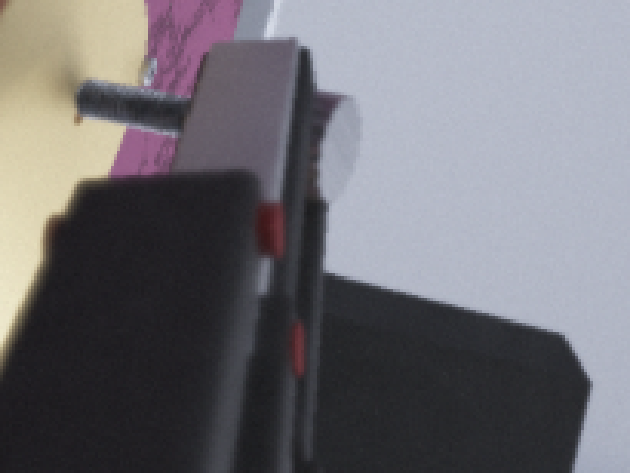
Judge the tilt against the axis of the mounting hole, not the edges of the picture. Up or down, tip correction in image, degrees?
Up 2°
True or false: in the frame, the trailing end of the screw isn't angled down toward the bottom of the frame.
True
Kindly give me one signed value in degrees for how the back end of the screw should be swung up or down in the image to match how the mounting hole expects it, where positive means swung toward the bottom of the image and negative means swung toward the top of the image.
+2°
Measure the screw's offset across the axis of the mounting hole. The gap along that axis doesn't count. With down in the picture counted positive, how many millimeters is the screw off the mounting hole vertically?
-1.3 mm
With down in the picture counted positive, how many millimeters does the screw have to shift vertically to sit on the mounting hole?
1.3 mm
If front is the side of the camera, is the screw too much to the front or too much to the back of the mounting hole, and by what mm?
Too much to the front, 3.6 mm.
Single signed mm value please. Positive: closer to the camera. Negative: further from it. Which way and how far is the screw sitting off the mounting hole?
3.6
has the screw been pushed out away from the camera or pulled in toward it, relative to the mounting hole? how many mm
pulled in toward the camera, 3.6 mm
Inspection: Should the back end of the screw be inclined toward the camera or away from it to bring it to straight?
The back end should be inclined 20° away from the camera.
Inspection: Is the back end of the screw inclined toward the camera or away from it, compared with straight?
The back end is inclined 20° toward the camera.
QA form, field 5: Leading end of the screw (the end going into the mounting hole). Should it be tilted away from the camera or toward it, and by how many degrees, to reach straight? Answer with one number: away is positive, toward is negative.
-20°
